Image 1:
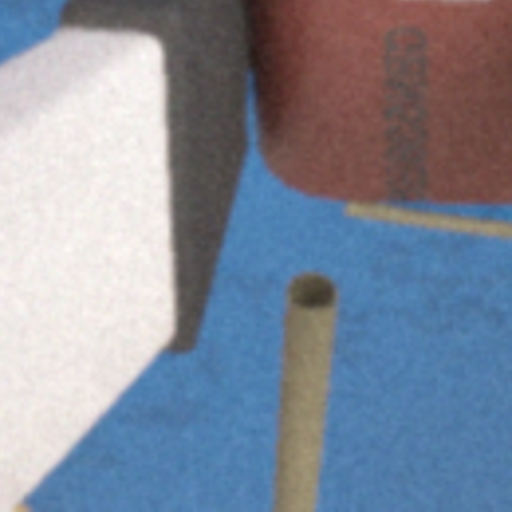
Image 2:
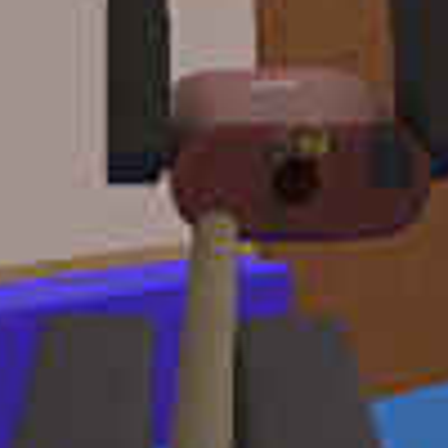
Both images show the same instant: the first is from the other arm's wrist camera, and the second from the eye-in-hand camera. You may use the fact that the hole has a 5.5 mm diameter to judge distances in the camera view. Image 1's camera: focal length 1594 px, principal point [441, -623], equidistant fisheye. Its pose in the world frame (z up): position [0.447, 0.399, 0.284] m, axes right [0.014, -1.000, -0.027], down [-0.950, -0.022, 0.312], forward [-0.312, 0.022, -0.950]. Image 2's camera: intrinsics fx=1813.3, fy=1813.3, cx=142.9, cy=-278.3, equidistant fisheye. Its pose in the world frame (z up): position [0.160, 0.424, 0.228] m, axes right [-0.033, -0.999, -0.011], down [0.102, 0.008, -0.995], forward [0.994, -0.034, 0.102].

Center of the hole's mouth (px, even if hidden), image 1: [438, 149]
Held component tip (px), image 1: [312, 292]
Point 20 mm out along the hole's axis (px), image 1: [436, 294]
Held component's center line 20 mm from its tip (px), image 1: [302, 404]
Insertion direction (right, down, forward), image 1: [0.01, -0.92, -0.39]
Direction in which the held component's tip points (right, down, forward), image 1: [0.10, -0.92, -0.38]
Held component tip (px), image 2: [215, 233]
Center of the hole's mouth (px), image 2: [296, 181]
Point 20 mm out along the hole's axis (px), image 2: [319, 227]
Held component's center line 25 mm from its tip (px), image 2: [211, 306]
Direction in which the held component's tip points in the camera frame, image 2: [0.05, 0.03, 1.00]
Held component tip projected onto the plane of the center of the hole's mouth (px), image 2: [201, 185]
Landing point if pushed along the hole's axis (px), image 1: [300, 142]
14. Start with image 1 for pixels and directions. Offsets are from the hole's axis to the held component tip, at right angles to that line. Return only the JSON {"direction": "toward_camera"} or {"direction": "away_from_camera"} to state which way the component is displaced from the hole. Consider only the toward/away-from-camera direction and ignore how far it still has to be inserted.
{"direction": "away_from_camera"}
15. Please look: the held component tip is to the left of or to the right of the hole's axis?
Left
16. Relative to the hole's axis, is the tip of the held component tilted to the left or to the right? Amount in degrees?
Right, 5 degrees
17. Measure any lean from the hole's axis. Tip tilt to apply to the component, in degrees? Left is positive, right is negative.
+5°
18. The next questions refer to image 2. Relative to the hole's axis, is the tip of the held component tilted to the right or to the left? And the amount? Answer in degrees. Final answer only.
Right, 5 degrees
